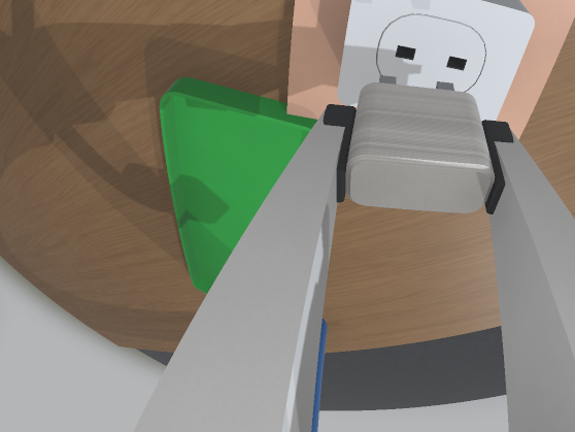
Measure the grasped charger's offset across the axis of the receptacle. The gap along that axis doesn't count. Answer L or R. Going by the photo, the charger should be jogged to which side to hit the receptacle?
R

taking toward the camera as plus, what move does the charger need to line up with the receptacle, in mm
+2.3 mm

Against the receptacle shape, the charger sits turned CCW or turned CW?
CCW

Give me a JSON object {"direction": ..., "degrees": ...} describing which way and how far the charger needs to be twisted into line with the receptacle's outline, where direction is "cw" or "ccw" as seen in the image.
{"direction": "cw", "degrees": 5}

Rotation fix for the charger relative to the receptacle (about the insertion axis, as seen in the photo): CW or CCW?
CW
